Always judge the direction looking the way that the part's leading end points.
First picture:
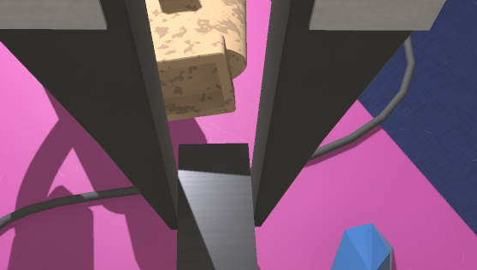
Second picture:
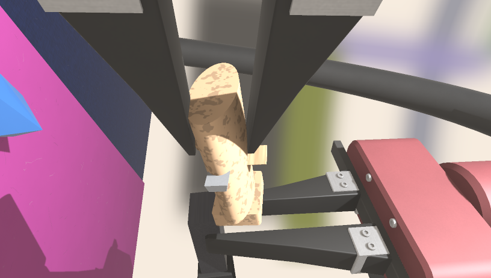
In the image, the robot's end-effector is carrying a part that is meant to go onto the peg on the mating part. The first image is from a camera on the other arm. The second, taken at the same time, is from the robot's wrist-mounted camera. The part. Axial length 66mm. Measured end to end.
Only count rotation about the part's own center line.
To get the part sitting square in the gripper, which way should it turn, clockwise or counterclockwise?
counterclockwise

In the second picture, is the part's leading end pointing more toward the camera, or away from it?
away
